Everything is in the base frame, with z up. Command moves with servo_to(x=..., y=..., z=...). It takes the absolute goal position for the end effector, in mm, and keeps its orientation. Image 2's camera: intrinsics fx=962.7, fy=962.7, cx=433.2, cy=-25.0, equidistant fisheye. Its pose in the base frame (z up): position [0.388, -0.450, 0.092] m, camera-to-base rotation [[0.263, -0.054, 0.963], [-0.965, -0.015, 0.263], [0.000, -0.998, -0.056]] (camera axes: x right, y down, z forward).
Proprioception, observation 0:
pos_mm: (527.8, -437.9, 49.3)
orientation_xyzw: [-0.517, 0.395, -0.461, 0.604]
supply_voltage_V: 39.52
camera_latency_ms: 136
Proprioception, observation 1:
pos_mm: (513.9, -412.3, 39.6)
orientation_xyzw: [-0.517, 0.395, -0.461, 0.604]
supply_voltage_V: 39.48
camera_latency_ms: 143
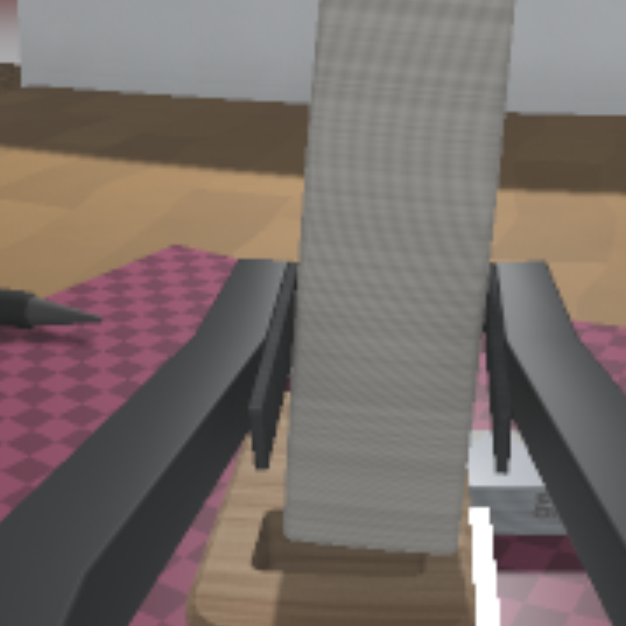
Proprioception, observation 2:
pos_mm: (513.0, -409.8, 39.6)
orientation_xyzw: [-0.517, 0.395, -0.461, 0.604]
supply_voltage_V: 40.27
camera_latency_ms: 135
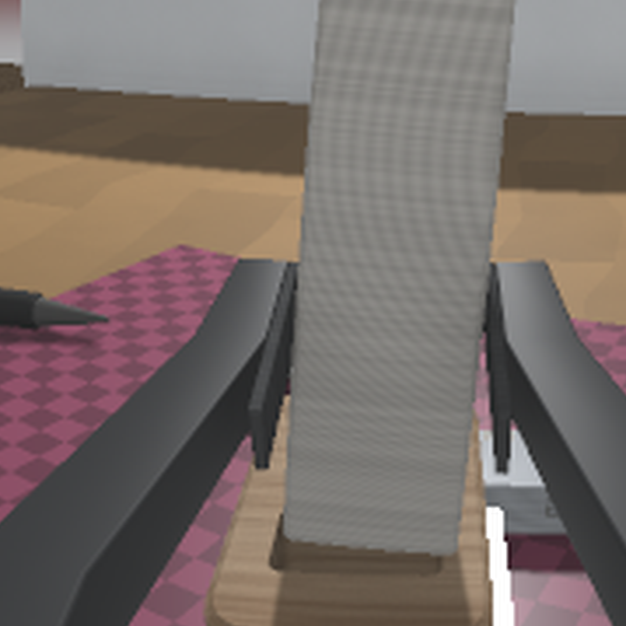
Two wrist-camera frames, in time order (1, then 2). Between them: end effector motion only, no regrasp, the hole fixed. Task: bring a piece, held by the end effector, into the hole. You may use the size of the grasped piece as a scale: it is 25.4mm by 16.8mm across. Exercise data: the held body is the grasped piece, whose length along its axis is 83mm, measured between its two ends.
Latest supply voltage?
40.27 V

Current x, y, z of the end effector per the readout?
(513.0, -409.8, 39.6)

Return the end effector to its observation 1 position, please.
servo_to(x=513.9, y=-412.3, z=39.6)

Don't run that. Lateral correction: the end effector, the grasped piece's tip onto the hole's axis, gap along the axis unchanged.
servo_to(x=512.4, y=-407.5, z=39.6)
